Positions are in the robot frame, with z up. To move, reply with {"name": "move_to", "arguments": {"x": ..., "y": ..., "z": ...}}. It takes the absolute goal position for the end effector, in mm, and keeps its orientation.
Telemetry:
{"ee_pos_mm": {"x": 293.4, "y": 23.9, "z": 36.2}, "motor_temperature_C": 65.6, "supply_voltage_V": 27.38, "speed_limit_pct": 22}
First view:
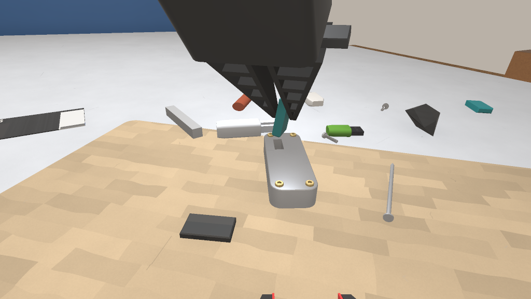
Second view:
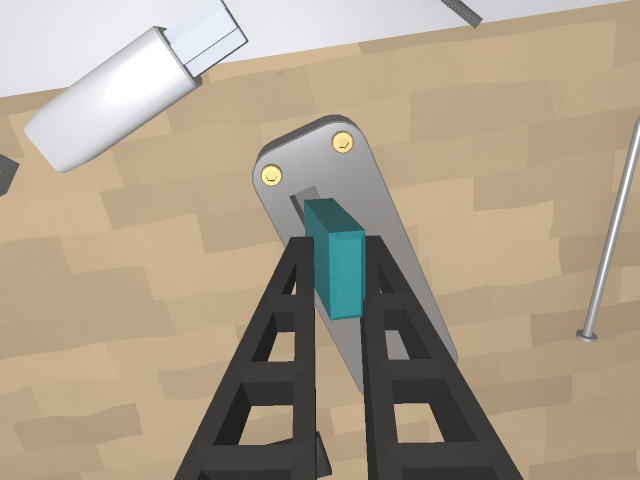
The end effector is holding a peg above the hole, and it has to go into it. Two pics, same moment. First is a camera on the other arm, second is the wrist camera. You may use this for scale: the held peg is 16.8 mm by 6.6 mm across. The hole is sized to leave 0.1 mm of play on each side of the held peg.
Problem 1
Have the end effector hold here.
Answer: {"name": "move_to", "arguments": {"x": 293.4, "y": 23.9, "z": 36.2}}
